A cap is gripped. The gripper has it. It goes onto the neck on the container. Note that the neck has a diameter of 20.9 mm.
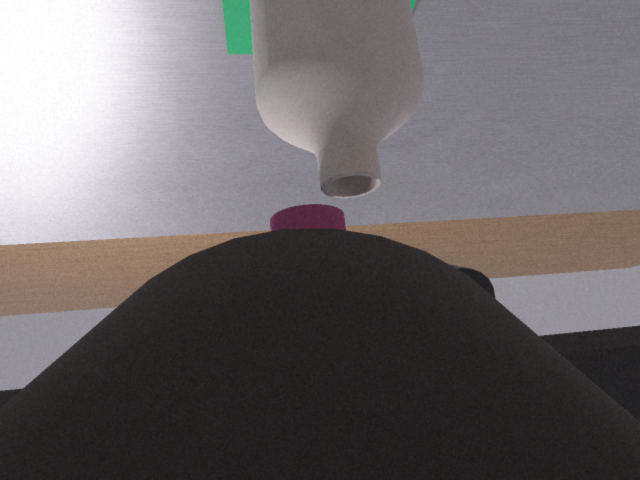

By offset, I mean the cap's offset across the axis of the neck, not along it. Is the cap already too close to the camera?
No
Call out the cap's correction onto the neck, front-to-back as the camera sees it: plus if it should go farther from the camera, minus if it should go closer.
-2.7 mm
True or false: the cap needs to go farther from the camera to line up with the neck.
False
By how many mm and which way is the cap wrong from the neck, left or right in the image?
16.1 mm left
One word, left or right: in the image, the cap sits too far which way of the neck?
left
